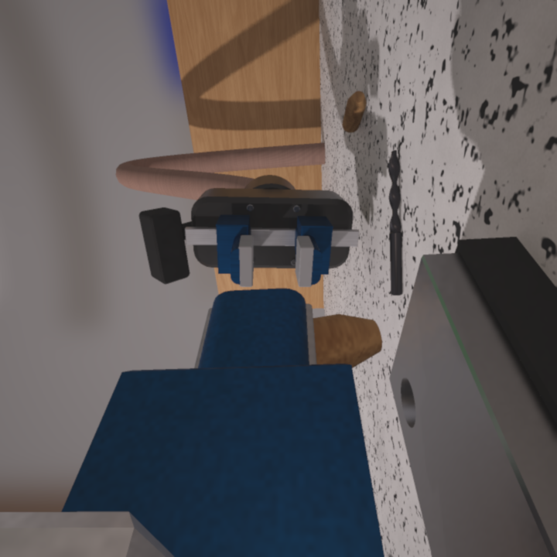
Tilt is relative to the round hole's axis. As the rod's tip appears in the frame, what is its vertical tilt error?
Tip tilted up
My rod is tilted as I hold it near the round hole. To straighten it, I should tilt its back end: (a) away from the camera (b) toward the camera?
a
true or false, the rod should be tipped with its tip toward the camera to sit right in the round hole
true
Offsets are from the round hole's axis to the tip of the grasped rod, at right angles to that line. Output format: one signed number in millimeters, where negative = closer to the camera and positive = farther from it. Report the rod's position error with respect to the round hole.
-24.0
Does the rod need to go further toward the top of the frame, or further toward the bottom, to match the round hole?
Further toward the bottom
